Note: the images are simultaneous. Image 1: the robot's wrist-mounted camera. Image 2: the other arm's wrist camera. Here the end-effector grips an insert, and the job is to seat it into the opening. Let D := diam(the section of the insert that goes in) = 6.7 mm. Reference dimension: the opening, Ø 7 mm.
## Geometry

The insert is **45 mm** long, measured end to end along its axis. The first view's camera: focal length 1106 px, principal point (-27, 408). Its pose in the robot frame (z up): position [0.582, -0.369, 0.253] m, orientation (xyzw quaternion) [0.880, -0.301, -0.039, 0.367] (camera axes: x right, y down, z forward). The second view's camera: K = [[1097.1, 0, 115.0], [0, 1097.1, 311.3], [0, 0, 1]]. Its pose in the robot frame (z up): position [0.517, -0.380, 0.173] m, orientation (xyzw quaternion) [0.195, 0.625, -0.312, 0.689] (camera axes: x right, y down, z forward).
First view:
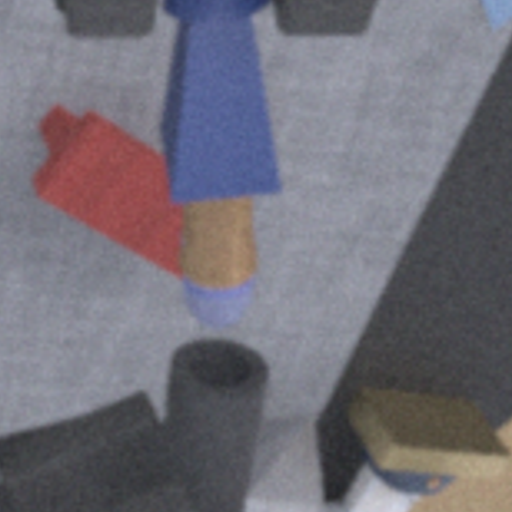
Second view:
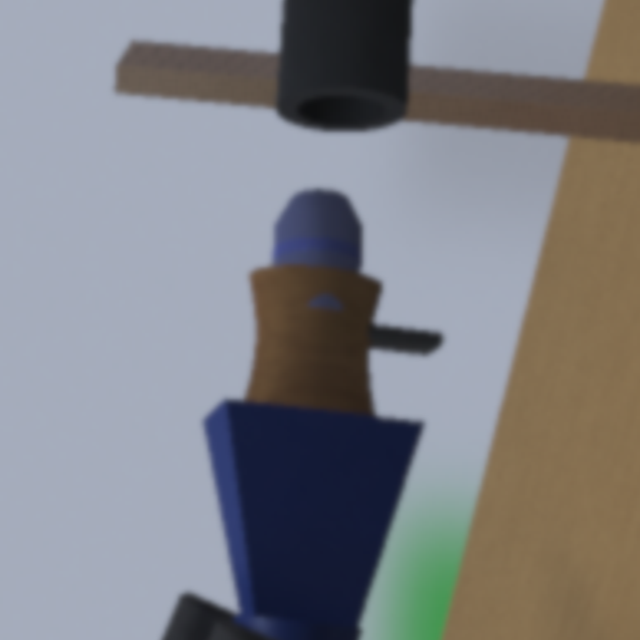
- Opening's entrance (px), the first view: (219, 367)
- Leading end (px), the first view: (218, 314)
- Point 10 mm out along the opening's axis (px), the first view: (230, 287)
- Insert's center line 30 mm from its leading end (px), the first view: (216, 18)
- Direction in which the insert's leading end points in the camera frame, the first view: [0.15, 0.75, 0.64]
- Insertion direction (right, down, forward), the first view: [0.03, 0.77, 0.64]
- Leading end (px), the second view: (320, 199)
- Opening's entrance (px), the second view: (340, 111)
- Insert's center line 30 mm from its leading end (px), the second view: (299, 599)
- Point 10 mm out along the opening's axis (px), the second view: (333, 233)
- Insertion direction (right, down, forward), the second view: [0.09, -0.98, 0.15]
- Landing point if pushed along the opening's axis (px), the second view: (326, 104)
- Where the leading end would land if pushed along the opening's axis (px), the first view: (209, 376)

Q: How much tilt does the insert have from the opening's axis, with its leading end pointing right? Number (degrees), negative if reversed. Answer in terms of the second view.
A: -1

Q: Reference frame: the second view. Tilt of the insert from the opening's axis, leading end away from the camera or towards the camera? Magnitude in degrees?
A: Away, 7°

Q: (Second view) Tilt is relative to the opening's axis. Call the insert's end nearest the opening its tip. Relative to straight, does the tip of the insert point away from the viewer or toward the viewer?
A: away

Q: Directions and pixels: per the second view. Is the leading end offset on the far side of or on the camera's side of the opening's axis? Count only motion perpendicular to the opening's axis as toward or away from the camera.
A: Camera's side

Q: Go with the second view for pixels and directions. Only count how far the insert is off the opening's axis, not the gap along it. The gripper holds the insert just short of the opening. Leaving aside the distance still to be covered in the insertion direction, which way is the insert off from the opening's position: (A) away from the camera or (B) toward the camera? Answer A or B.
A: B

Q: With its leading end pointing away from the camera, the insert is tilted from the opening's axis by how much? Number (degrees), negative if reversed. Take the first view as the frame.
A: 2
